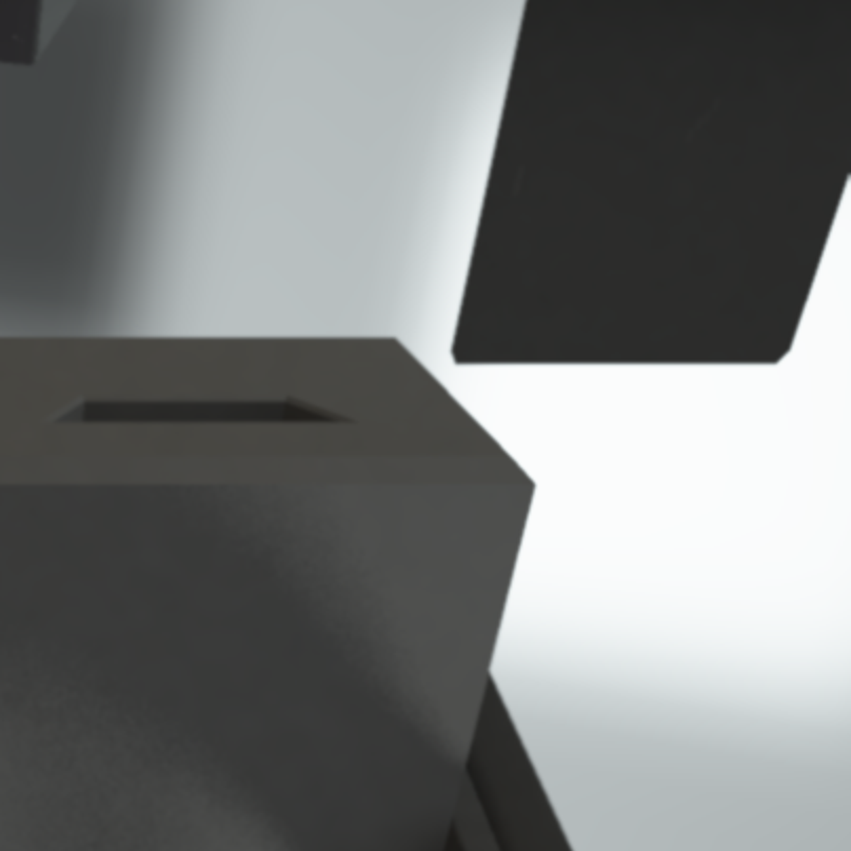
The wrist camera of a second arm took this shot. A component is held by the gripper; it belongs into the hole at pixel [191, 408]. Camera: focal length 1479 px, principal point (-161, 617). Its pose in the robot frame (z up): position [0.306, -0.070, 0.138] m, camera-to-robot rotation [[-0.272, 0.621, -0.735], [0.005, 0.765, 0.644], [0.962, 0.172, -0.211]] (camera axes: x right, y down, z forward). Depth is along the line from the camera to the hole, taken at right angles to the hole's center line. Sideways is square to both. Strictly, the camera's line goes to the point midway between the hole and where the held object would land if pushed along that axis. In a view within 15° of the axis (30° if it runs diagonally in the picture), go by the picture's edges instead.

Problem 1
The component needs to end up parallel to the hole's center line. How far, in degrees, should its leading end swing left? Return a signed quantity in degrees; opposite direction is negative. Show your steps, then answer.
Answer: Leading end at (602, 354)
10 mm back along its center line: (681, 61)
If it were straight, that would be at (681, 61)
The difference has a component of 0.0 px right
At about 34.15 px/mm, that's 0.0 / 34.15 = 0.0 mm
Its tail end leans asin(0.0 / 10) = 0° that way
Answer: 0
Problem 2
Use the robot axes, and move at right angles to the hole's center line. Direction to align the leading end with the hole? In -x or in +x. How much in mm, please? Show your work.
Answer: Move right ≈ -14.9 mm, along [0.08, -0.06, 0.99]
Move away from the camera ≈ 6.3 mm, along [-0.98, 0.17, 0.09]
x: -14.9 × 0.08 + 6.3 × -0.98 = -7.4 mm
Answer: 7.4 mm -x
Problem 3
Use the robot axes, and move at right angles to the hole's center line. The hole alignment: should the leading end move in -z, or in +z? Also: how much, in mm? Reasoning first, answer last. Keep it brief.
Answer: Move right ≈ -14.9 mm, along [0.08, -0.06, 0.99]
Move away from the camera ≈ 6.3 mm, along [-0.98, 0.17, 0.09]
z: -14.9 × 0.99 + 6.3 × 0.09 = -14.2 mm
Answer: 14.2 mm -z
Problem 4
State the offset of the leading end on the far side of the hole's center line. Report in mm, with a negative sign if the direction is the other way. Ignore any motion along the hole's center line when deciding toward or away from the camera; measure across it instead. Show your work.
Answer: Leading end at (602, 354), hole at (191, 408)
Gap along the axis ≈ 6.6 mm
Pushed straight in, it lands at (558, 519)
Its miss has a component of 58.8 px towards the camera
Scale that way ≈ 9.28 px/mm
Offset = 58.8 / 9.28 = 6.3 mm
Answer: -6.3
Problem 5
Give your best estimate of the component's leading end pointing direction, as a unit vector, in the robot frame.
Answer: [0.17, 0.98, 0.04]
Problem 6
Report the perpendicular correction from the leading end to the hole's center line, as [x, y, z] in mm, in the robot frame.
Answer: [-7.5, 2.0, -14.2]
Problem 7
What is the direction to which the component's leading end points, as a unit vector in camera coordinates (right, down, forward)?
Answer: [0.00, 0.87, 0.50]
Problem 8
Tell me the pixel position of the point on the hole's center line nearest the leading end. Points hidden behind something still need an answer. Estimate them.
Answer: (210, 264)
